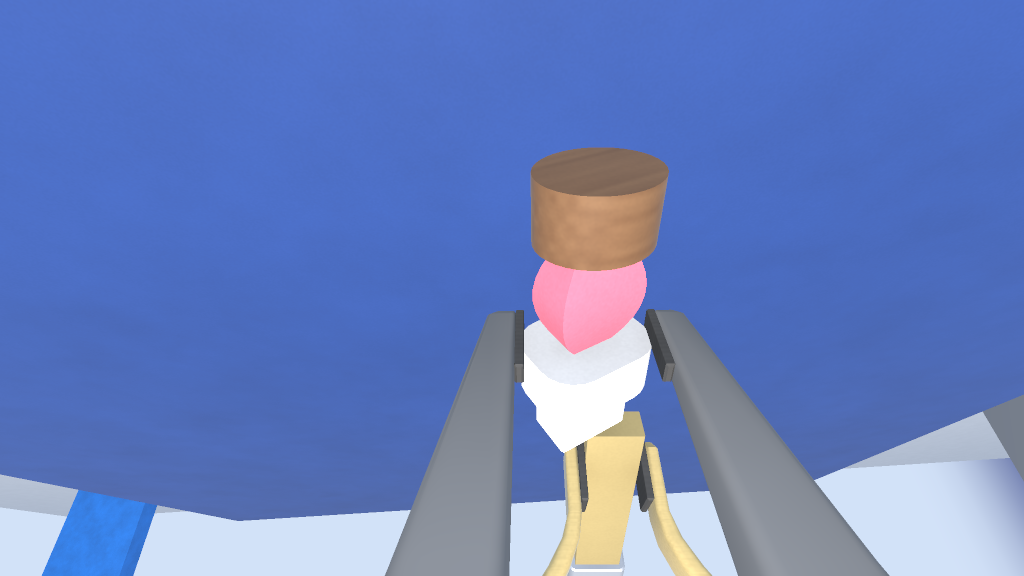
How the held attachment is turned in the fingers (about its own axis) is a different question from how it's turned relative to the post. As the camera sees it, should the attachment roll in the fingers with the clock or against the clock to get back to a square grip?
with the clock
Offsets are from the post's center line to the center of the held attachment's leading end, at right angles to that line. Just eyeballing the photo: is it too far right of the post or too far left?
It's too far left.
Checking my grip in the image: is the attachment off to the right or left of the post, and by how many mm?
Left, 9 mm
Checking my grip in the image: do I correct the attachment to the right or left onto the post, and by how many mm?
Right, 9 mm
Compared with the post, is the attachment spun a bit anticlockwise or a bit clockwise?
anticlockwise
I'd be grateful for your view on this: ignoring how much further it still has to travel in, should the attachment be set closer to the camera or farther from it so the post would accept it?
farther
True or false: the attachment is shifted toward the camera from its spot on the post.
True
